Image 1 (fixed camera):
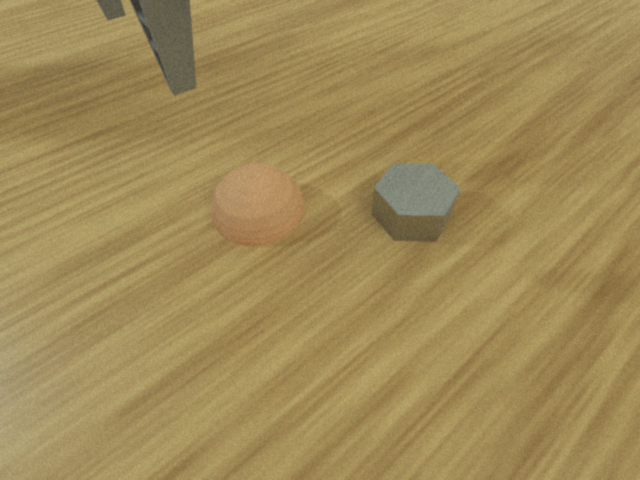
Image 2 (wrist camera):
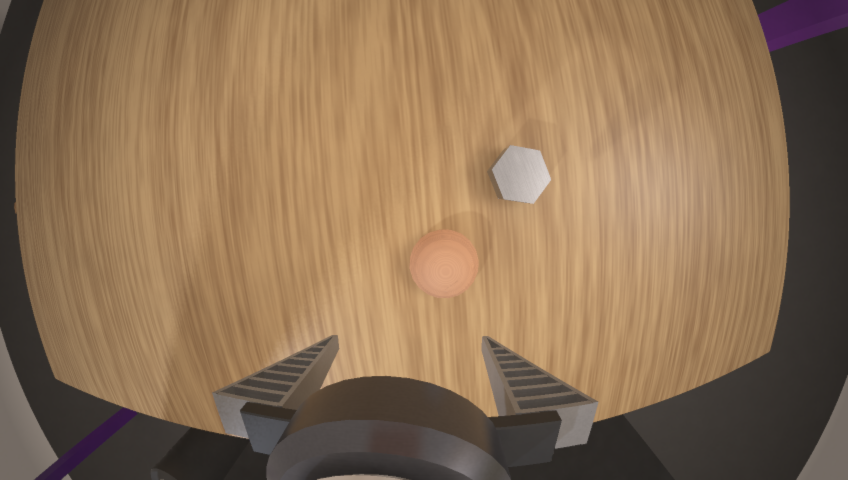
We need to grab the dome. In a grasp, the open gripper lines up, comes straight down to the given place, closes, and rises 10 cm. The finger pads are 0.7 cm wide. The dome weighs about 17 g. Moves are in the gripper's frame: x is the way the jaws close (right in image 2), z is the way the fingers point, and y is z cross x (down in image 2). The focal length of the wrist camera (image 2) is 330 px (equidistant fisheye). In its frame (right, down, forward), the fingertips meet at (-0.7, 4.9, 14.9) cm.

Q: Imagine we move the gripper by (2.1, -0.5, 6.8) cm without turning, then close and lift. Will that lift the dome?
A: No

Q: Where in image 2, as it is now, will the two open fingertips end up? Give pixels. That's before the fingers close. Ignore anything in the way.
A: (395, 291) and (498, 290)
